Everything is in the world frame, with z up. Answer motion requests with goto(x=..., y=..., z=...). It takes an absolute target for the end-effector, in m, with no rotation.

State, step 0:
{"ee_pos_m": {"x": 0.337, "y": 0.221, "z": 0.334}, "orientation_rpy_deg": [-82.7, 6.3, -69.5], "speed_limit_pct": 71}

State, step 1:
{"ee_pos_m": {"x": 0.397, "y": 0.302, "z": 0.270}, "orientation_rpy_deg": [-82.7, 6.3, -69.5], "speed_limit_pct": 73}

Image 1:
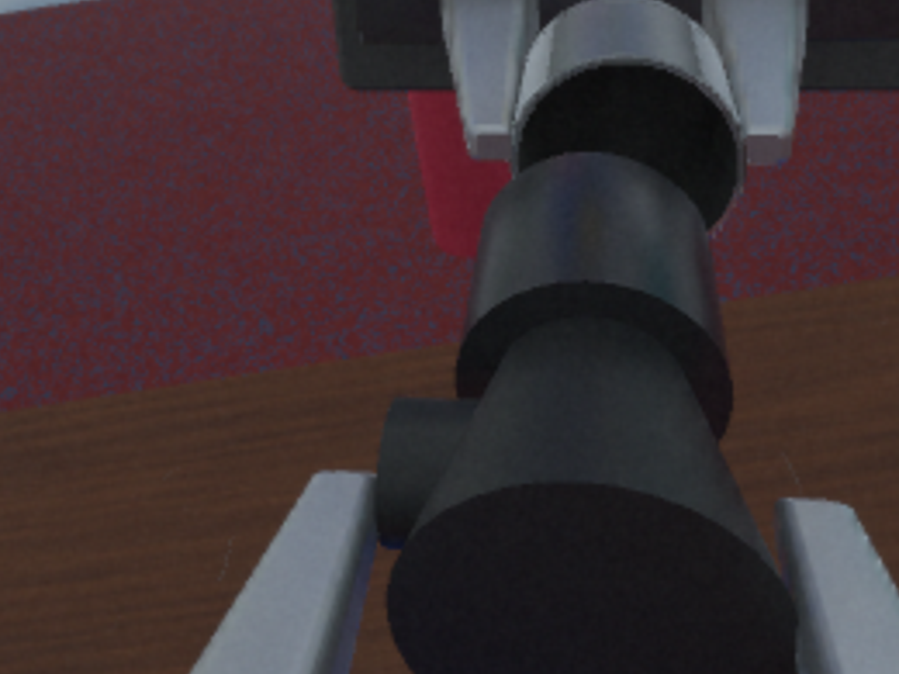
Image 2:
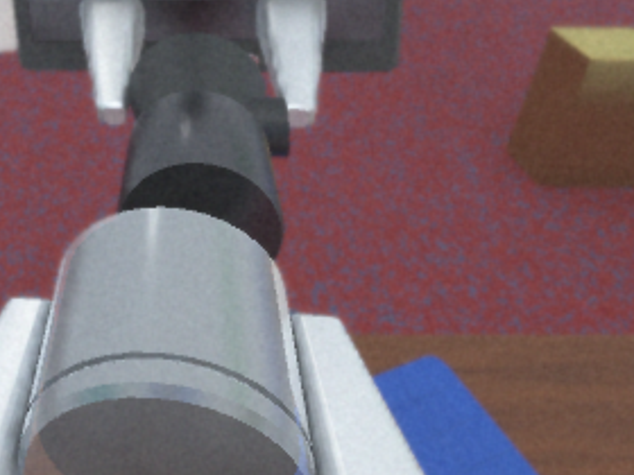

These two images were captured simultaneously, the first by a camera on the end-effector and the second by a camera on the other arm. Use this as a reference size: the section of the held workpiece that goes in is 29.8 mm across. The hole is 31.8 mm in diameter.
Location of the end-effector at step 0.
{"x": 0.337, "y": 0.221, "z": 0.334}
